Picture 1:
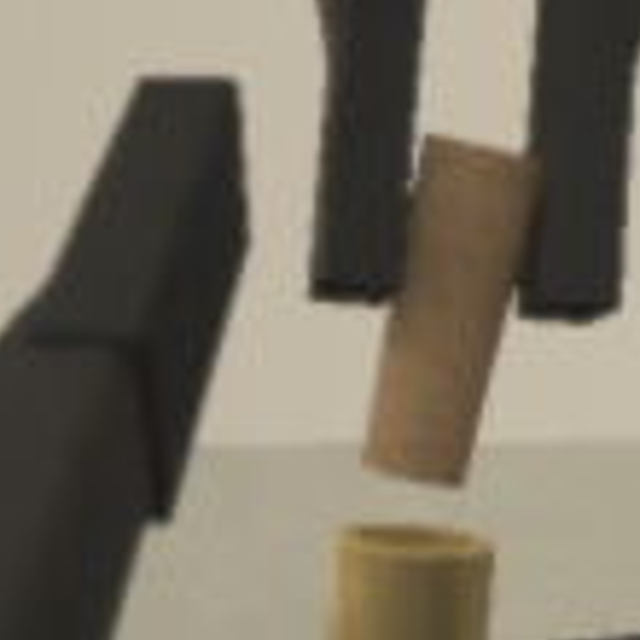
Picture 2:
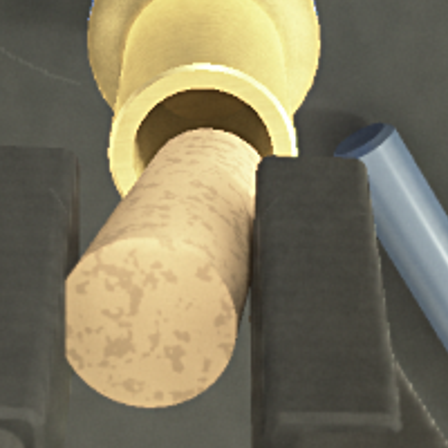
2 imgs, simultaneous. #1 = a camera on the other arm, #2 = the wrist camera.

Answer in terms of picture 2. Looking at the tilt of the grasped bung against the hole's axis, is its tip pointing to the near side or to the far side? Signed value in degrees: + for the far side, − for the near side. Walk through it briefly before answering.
Tip at (208, 189)
30 mm back along its center line: (153, 309)
If it were straight, that would be at (208, 319)
The difference has a component of 8.1 px to the near side
At about 13.46 px/mm, that's 8.1 / 13.46 = 0.6 mm
Its back end leans asin(0.6 / 30) = 1° that way, so its tip points to the far side
Answer: +1

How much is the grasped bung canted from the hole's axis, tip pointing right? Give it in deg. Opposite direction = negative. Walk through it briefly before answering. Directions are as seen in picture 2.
Tip at (208, 189)
30 mm back along its center line: (153, 309)
If it were straight, that would be at (208, 319)
The difference has a component of 55.4 px left
At about 14.57 px/mm, that's 55.4 / 14.57 = 3.8 mm
Its back end leans asin(3.8 / 30) = 7° that way, so its tip points right
Answer: +7

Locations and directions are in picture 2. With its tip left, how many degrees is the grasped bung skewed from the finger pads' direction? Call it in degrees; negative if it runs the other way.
-7

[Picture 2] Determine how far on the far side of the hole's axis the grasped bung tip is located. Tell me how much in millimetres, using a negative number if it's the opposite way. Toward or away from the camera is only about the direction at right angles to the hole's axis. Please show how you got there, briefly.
Picture 2: tip at (208, 189), hole at (203, 155)
Picture 1: tip at (412, 473), hole at (414, 537)
Let g be the gap along the axis, d the offset away from picture 2's camera, and s the offset to the right in picture 2
s ≈ 0.5 mm
In picture 2 it looks 2.8 mm out along the axis: 0.28 g + 0.96 d = 2.8
In picture 1 it looks 6.2 mm out along the axis: 0.98 g + 0.18 d - 0.03 s = 6.2
Solving: g = 6.1 mm, d = 1.1 mm
Answer: +1.1

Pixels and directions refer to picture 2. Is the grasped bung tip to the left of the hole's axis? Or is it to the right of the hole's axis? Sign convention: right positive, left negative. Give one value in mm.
+0.5
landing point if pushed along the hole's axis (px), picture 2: (208, 167)
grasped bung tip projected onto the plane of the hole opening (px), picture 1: (407, 535)

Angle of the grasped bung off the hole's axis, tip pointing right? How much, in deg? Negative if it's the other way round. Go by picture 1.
-7

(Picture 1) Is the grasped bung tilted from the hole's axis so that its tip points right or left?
left

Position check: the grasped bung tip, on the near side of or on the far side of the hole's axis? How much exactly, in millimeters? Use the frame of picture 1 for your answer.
far side, 1.0 mm

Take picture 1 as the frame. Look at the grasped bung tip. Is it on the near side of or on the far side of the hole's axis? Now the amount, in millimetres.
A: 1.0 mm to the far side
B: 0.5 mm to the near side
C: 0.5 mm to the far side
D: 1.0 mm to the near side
A
